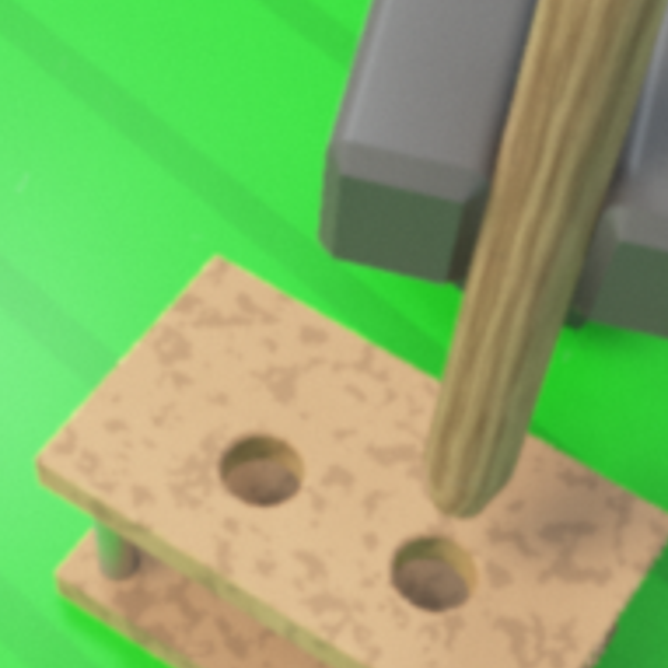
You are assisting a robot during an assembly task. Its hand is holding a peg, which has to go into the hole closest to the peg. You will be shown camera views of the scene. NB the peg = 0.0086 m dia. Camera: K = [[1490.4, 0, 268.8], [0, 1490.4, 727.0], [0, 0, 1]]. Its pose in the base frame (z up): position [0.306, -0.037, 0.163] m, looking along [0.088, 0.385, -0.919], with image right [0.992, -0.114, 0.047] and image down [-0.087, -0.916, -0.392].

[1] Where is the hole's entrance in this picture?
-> (435, 571)

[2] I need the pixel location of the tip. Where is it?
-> (458, 498)

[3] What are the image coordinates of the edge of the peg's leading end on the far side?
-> (463, 480)

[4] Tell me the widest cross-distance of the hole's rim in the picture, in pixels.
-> 86

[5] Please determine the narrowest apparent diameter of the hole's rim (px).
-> 74

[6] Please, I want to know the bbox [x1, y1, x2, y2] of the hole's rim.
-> [392, 533, 478, 609]

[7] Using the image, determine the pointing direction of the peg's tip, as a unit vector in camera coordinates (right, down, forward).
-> [-0.10, 0.56, 0.82]

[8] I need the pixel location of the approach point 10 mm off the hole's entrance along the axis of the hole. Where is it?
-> (451, 520)

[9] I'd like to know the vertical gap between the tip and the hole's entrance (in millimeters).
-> 11.5

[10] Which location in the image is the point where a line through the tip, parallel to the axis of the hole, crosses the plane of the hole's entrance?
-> (439, 558)

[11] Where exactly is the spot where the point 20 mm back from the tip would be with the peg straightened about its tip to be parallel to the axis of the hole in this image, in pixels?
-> (497, 370)

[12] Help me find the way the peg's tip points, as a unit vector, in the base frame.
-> [-0.07, -0.19, -0.98]

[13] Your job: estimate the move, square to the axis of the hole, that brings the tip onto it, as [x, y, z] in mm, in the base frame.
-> [-0.7, -1.5, 0.0]

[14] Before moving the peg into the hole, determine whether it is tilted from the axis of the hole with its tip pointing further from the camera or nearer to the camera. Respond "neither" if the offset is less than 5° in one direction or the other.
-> nearer

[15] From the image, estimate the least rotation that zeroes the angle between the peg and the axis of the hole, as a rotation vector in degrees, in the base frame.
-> [11, -4, 0]

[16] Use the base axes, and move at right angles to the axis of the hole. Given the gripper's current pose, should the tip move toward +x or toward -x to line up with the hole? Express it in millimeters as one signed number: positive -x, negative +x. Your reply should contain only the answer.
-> 0.7

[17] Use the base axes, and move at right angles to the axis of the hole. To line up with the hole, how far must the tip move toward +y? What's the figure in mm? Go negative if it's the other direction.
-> -1.5

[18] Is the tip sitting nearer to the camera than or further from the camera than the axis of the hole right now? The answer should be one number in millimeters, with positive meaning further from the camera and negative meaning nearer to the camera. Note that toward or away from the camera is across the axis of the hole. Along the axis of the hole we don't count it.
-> 1.6

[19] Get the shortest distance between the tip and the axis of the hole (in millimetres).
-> 1.6
